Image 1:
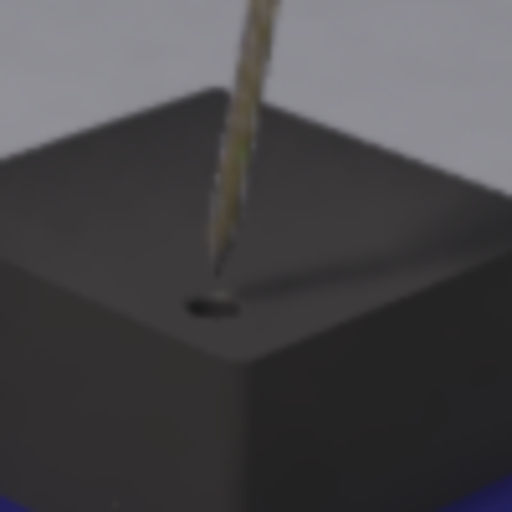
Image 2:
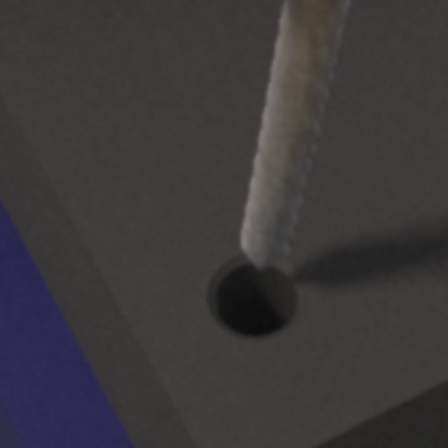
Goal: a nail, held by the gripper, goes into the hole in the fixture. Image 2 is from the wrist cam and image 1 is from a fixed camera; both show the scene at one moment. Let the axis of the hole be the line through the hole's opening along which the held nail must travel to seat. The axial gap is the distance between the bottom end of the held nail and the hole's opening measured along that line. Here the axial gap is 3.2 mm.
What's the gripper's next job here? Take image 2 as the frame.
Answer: Tilt the nail's top 5° to the left and 7° away from the viewer, pivoting on its tip. Then push it straight in.
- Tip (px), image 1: (215, 274)
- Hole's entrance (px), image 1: (213, 304)
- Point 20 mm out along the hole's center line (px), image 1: (220, 128)
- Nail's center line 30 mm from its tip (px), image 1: (260, 19)
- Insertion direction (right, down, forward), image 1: [-0.03, 0.96, 0.29]
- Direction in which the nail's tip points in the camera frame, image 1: [-0.14, 0.92, 0.37]
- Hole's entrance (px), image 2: (256, 295)
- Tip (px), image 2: (260, 267)
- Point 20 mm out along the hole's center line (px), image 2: (253, 152)
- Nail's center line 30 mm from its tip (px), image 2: (300, 80)
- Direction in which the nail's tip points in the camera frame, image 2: [-0.09, 0.43, 0.90]
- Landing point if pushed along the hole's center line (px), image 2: (260, 288)
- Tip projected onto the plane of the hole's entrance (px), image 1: (214, 302)
